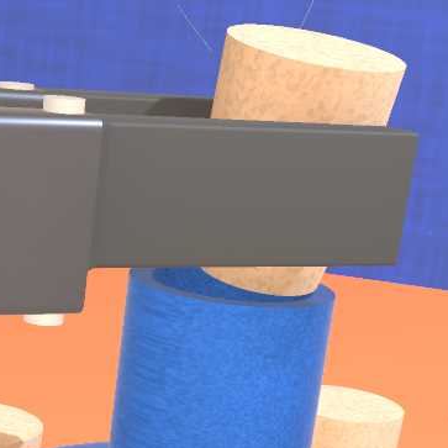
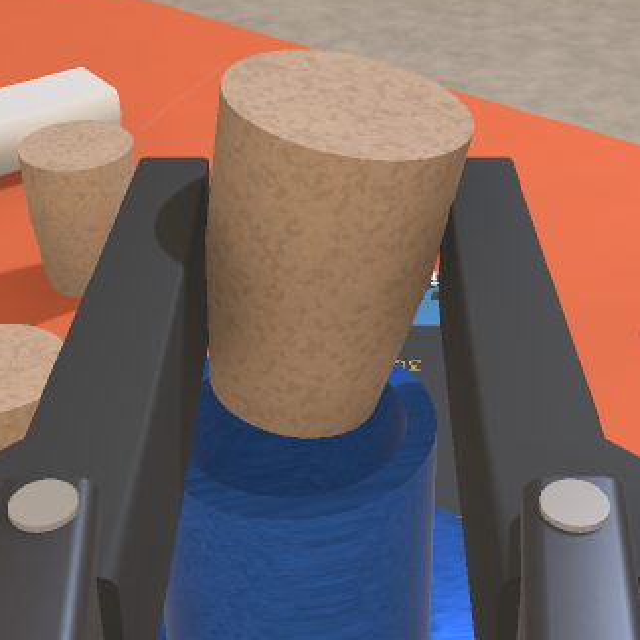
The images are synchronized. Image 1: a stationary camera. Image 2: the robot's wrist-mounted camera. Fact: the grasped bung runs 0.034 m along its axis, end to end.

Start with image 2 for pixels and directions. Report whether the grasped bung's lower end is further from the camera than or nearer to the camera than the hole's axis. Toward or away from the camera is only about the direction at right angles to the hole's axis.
further
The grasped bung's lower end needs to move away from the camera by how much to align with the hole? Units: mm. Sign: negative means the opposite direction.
-4
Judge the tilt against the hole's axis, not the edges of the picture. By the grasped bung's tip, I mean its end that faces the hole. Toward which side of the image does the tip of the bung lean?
Left
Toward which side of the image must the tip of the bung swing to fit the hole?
Right
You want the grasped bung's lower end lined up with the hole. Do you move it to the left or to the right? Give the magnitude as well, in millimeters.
0 mm
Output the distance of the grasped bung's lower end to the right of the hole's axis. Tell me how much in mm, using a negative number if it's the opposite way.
0
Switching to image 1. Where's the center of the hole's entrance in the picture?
[231, 282]
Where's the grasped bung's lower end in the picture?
[256, 270]
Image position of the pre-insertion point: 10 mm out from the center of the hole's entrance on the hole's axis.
[240, 216]
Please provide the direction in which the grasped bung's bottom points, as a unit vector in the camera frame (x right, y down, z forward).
[-0.15, 0.89, 0.43]
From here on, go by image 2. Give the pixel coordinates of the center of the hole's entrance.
[292, 419]
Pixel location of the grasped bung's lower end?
[294, 382]
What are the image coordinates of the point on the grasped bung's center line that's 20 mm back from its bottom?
[325, 223]
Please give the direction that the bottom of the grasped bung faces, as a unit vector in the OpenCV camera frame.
[-0.18, 0.88, 0.43]
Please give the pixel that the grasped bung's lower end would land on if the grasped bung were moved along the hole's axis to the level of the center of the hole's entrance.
[294, 396]
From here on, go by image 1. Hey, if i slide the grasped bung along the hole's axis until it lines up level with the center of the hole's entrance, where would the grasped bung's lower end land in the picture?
[254, 282]
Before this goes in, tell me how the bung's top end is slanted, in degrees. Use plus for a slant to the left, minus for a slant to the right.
-6.1°
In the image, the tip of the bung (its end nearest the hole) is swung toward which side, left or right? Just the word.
left
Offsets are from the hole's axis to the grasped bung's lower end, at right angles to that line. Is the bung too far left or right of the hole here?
right
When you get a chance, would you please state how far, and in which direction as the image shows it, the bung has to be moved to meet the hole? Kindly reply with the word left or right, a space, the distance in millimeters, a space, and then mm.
left 3 mm
